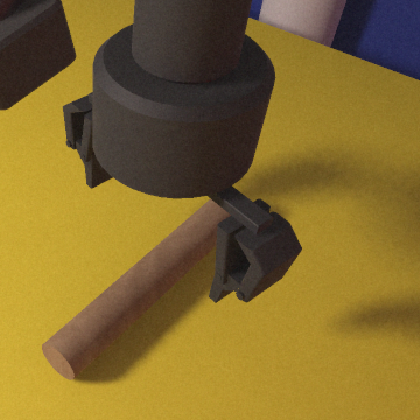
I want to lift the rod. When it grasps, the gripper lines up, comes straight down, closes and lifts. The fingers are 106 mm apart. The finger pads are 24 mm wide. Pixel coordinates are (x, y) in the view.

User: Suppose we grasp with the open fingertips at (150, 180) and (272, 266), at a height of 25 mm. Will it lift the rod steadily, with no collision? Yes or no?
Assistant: No
